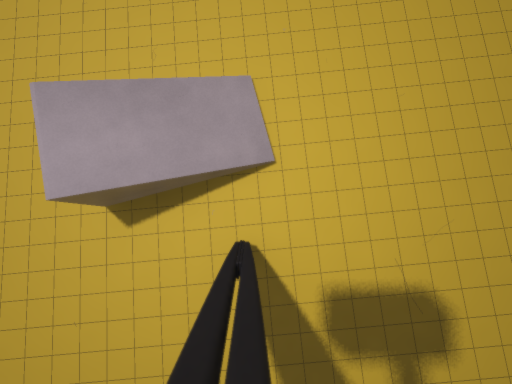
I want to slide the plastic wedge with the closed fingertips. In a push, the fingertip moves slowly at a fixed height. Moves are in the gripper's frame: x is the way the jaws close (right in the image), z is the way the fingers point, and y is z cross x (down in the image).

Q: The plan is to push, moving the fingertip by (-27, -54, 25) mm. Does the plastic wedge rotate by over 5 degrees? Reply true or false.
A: true

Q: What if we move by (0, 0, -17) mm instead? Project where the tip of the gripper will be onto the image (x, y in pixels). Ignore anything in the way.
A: (239, 264)
